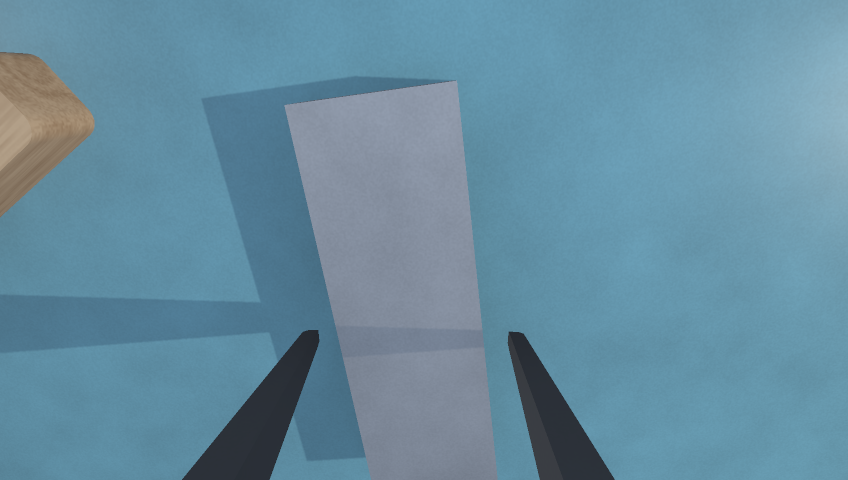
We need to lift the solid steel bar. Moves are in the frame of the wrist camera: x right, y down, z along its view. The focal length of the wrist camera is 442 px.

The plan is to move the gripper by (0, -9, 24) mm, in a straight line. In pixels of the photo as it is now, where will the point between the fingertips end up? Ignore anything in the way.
(416, 298)

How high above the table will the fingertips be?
-9 mm

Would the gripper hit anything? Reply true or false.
true

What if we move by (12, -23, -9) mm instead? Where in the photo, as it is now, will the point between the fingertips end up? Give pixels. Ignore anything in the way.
(453, 264)
